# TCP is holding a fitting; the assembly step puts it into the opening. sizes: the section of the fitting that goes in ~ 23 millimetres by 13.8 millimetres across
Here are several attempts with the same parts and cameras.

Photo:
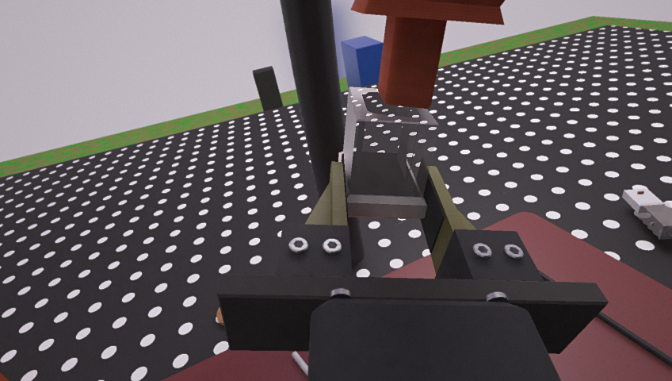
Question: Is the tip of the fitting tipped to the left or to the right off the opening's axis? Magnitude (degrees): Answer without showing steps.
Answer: Right, 1 degree

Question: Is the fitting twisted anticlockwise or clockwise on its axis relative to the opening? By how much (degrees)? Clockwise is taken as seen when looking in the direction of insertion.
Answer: Clockwise, 1 degree
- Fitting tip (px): [401, 98]
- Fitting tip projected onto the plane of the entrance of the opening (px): [400, 103]

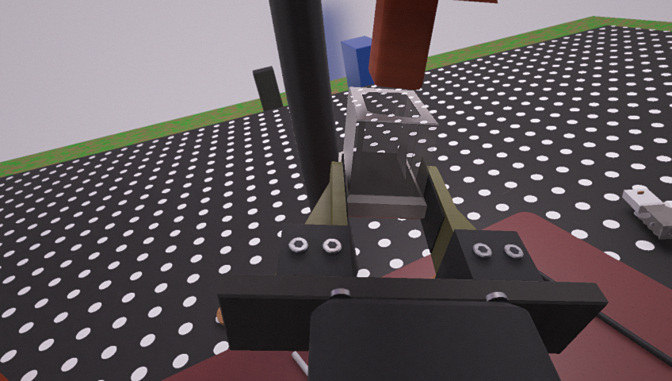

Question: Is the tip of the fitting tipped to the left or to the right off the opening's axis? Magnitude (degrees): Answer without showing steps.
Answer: 0 degrees

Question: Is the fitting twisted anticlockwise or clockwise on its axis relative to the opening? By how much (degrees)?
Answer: 0 degrees
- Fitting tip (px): [392, 79]
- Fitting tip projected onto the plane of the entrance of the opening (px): [389, 103]

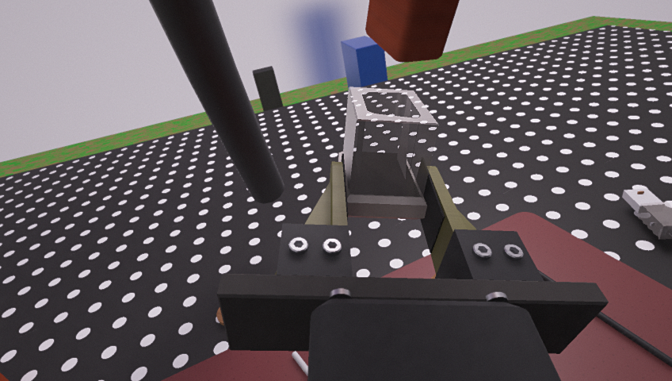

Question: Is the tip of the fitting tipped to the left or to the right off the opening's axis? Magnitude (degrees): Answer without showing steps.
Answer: Left, 4 degrees

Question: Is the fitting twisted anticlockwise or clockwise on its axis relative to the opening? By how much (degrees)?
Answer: Anticlockwise, 26 degrees
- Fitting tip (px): [399, 43]
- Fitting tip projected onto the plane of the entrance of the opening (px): [390, 108]

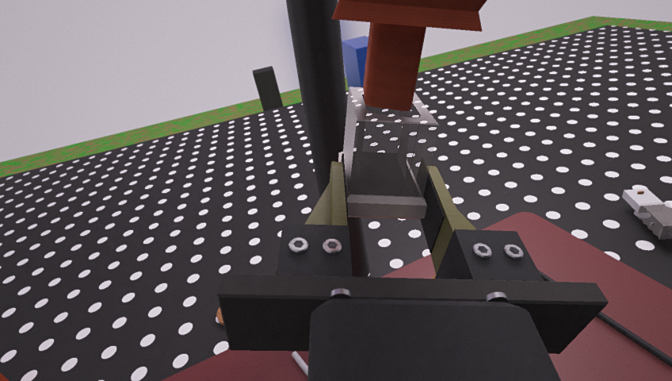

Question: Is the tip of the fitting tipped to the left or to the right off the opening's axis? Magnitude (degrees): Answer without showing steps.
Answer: 0 degrees

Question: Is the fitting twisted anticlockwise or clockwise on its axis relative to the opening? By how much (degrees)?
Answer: Clockwise, 4 degrees
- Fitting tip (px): [385, 97]
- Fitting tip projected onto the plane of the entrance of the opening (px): [384, 105]

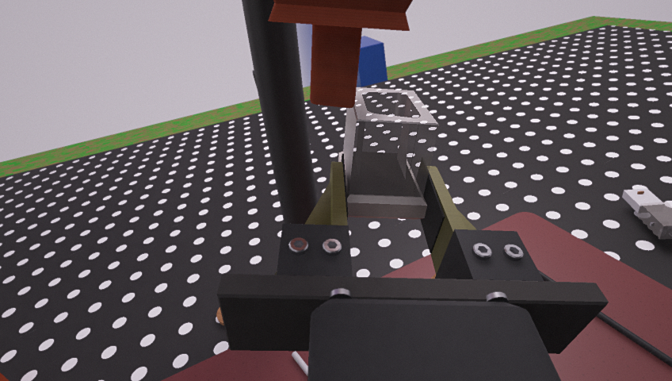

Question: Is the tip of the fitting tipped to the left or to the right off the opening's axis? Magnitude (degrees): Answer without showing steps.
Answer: 0 degrees

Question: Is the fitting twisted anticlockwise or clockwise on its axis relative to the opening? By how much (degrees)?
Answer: 0 degrees
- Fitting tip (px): [331, 96]
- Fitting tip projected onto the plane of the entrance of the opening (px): [331, 96]

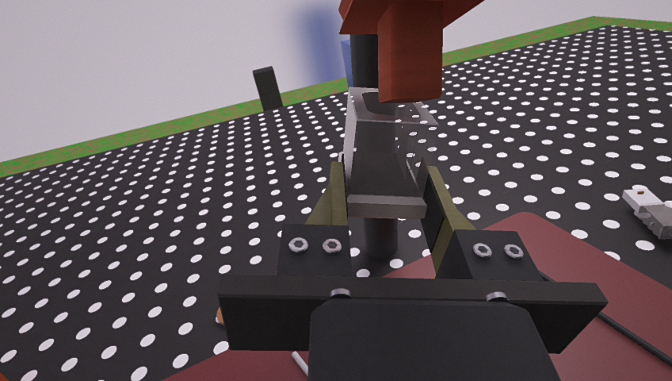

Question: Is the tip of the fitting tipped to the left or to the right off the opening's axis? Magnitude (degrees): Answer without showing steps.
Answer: Right, 9 degrees

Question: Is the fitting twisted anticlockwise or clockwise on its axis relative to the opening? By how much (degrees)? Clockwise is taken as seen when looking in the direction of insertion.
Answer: Anticlockwise, 3 degrees
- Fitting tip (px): [406, 100]
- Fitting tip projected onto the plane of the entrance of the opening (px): [404, 113]
